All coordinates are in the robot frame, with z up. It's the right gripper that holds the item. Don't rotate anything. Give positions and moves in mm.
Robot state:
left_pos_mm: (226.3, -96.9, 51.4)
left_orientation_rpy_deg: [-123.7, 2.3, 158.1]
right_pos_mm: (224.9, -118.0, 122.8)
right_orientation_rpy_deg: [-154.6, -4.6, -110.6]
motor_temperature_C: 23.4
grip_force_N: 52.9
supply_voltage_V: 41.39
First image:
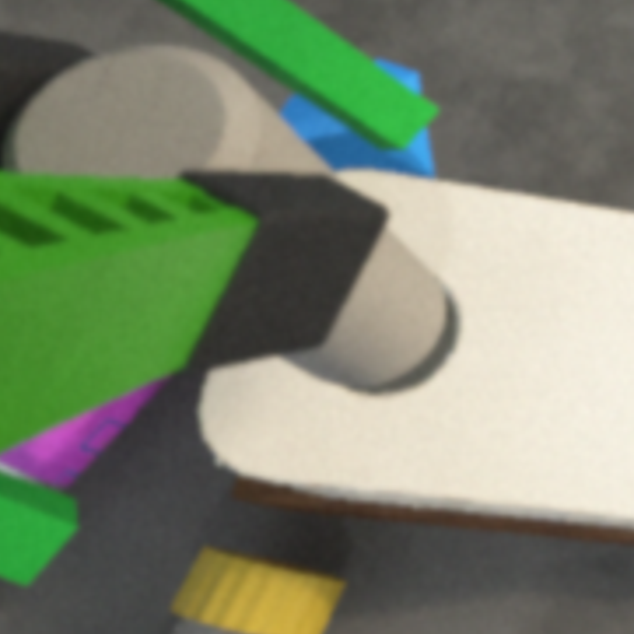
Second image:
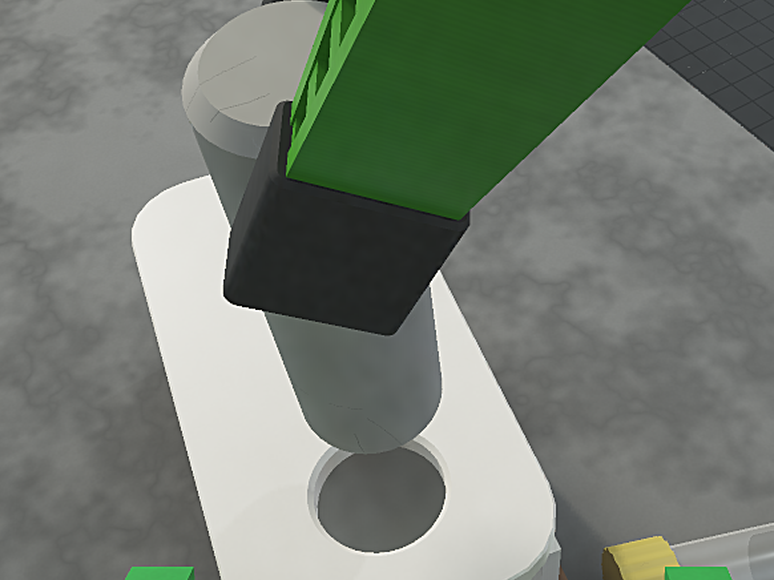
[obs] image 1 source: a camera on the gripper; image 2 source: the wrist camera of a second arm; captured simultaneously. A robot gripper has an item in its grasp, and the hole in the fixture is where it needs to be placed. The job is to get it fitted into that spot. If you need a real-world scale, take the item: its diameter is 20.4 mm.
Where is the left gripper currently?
(226.3, -96.9, 51.4)

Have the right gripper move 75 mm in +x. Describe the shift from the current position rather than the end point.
(75.0, 0.0, 0.0)
